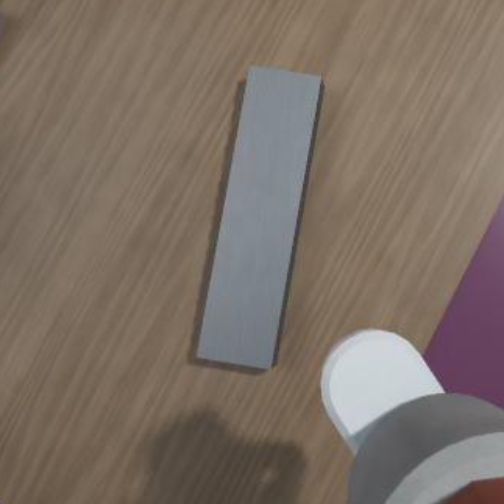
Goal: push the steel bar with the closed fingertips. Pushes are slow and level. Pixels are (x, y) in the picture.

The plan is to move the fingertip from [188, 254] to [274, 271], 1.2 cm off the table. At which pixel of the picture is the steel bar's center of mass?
[263, 216]

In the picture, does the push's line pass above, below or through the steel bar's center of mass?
Below it

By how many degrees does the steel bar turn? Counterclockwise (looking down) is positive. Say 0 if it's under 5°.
26
